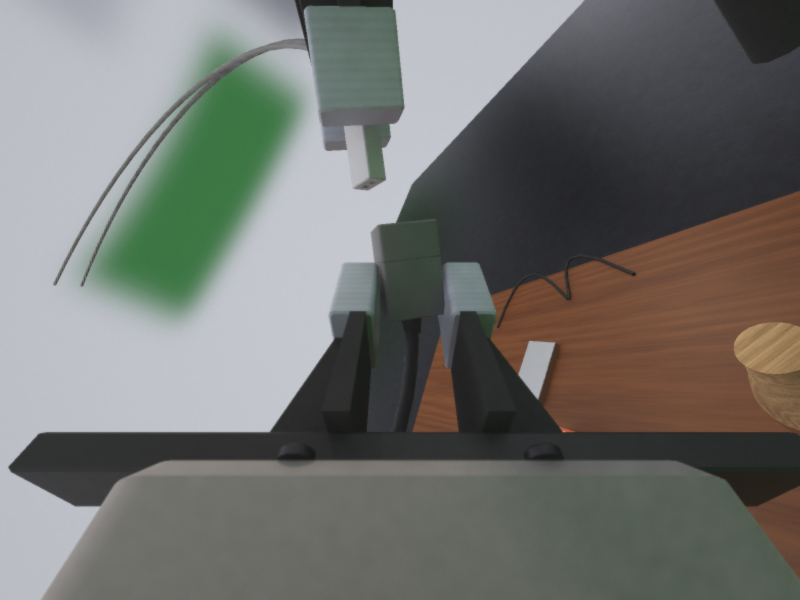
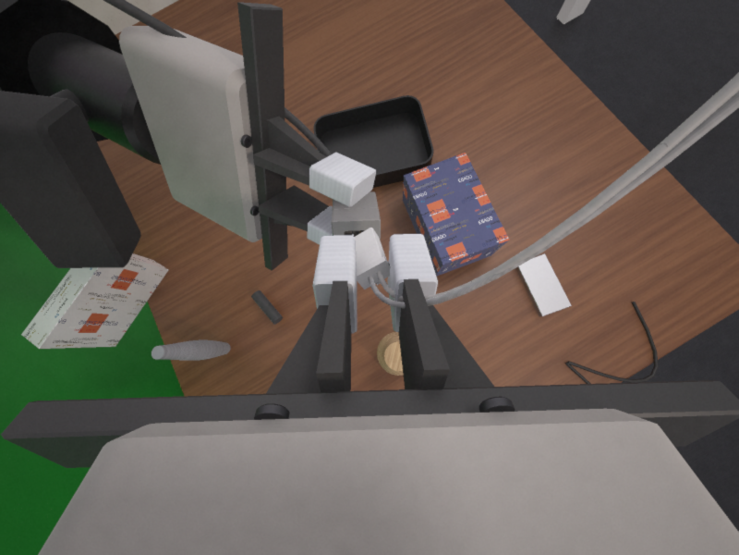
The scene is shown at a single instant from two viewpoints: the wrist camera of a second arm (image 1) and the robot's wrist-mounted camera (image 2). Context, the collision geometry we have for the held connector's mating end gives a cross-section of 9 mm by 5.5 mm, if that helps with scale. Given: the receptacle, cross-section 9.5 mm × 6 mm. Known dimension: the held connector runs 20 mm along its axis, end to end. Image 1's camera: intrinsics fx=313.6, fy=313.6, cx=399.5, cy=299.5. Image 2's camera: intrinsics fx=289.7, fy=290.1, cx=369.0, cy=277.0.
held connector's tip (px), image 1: (369, 184)
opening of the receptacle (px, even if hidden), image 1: (400, 225)
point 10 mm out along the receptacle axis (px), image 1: (396, 187)
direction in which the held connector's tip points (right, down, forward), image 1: [0.13, 0.99, 0.05]
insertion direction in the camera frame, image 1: [0.11, 0.98, 0.15]
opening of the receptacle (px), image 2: (356, 237)
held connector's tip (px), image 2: (364, 238)
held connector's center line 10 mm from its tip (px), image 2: (369, 255)
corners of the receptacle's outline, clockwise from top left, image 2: (344, 231), (368, 230), (368, 243), (344, 244)
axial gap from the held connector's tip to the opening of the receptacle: 12 mm
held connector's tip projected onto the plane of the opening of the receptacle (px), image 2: (362, 221)
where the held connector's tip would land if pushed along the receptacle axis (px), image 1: (374, 228)
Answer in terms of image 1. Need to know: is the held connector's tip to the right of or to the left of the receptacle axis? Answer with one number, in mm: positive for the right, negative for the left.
-7
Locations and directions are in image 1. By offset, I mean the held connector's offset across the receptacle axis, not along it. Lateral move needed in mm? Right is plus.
7 mm
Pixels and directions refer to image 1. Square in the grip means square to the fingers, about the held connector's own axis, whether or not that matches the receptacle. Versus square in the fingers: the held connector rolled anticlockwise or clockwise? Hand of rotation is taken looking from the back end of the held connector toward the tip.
anticlockwise
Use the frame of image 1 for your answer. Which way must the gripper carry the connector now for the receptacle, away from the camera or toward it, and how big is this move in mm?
Toward the camera, 1 mm.
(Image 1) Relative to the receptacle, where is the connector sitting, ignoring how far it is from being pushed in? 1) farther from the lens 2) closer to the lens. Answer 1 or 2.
1
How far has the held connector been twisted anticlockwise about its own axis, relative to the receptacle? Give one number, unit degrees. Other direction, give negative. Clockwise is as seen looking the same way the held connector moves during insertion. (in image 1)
29
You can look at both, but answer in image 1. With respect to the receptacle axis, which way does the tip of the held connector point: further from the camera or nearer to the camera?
nearer
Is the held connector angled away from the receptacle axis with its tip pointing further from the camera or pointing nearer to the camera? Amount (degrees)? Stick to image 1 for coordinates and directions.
6° nearer
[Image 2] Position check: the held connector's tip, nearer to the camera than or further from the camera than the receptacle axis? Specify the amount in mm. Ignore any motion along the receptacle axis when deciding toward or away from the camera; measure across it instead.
7 mm nearer
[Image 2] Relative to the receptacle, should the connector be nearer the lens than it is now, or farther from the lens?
Farther
